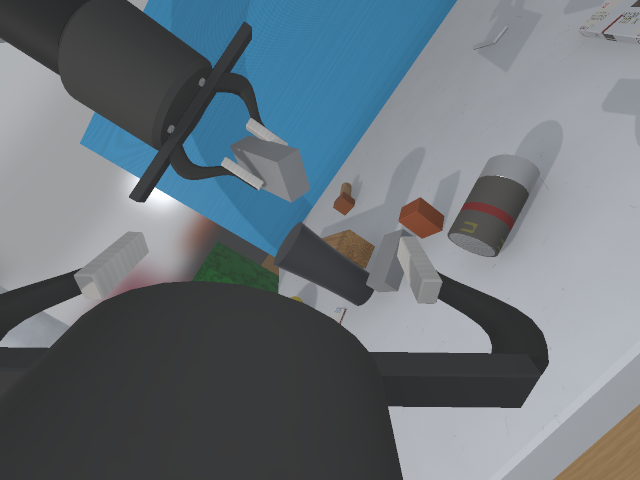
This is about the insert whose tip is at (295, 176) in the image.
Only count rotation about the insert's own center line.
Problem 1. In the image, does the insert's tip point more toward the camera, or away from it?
Toward

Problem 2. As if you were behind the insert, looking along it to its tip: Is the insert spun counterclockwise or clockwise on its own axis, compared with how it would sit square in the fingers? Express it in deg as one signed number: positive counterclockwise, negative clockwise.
28

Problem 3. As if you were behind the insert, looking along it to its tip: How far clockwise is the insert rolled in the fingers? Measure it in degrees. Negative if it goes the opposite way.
-28

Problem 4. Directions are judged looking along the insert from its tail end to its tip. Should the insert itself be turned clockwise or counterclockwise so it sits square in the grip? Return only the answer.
Clockwise
